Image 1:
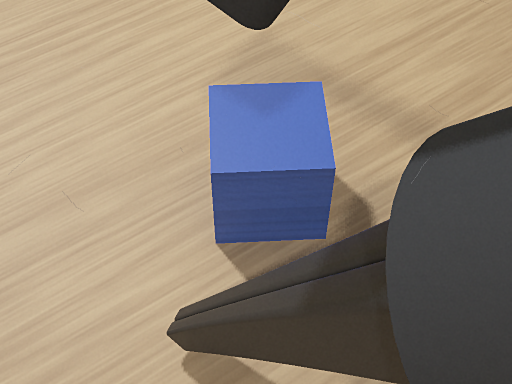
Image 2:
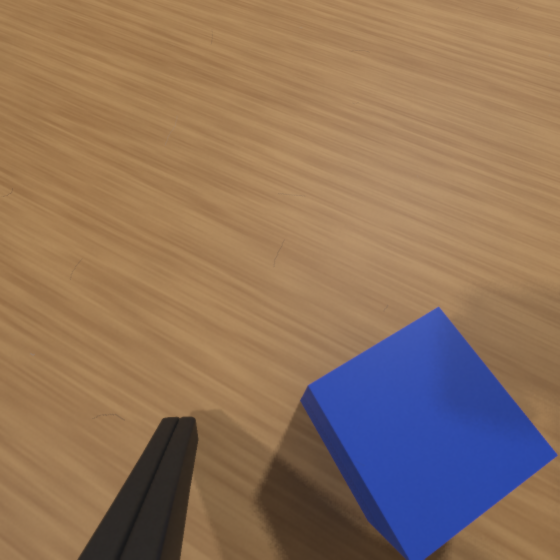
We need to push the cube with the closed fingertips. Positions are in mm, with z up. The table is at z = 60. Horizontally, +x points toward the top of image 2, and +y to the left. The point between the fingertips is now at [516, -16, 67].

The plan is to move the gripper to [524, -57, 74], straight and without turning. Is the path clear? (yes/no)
no

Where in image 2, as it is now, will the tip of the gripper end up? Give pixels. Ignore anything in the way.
[309, 399]

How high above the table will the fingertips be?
14 mm

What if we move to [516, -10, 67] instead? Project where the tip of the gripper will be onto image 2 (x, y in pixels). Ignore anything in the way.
[165, 426]

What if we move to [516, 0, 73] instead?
[127, 425]
